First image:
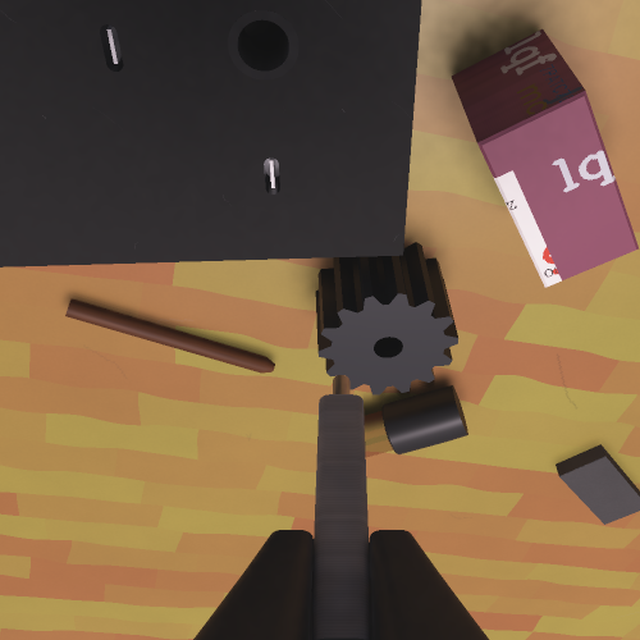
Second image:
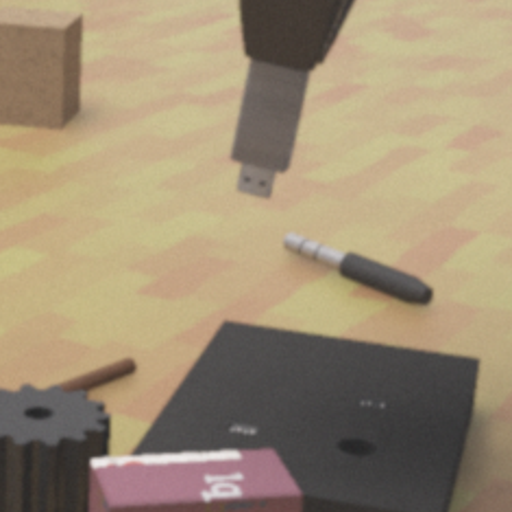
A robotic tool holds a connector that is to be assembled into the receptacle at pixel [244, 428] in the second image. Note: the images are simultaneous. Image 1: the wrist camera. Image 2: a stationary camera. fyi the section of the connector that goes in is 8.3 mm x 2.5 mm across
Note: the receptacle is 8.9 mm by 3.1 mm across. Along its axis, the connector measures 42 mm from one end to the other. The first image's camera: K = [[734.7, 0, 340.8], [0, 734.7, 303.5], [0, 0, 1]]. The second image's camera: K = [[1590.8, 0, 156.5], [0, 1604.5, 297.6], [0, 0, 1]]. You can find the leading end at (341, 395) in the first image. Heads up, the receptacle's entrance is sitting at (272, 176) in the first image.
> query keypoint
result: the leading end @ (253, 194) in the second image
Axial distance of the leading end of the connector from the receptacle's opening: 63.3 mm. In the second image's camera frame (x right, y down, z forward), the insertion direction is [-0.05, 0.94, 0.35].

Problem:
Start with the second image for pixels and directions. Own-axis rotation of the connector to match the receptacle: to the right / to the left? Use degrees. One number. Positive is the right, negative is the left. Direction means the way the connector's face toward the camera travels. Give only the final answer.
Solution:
0.0
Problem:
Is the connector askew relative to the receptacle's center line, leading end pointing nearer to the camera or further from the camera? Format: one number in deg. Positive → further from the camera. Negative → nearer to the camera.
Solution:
-1.5
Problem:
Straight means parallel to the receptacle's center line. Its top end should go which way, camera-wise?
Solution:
Toward the camera.
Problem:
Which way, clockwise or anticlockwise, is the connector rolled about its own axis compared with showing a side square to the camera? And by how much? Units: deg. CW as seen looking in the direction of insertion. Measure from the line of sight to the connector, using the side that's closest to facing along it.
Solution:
Hard to tell from this view: somewhere between 30.0° clockwise and 2.0° clockwise. A closer look or another angle would help.
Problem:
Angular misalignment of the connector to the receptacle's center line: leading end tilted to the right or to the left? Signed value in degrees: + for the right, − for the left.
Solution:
-7.7
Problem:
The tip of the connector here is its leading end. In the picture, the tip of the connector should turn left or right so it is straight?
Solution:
right
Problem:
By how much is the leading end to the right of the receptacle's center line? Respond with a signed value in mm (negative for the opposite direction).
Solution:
-1.9
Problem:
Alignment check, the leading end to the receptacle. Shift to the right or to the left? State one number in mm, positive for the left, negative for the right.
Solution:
-1.9
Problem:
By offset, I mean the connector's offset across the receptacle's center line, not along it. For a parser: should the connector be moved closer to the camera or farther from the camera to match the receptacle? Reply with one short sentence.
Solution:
It should be moved farther from the camera.
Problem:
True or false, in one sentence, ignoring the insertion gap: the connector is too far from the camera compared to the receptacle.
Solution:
False, it is not too far from the camera.
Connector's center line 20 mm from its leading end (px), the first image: (341, 500)
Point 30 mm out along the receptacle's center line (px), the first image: (269, 262)
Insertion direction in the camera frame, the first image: [-0.05, -0.65, 0.75]
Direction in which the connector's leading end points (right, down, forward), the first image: [0.00, -0.55, 0.83]
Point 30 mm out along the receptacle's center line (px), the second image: (252, 314)
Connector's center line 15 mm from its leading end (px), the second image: (266, 130)
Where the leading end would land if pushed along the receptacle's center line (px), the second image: (234, 447)
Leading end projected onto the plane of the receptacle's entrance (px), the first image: (325, 173)
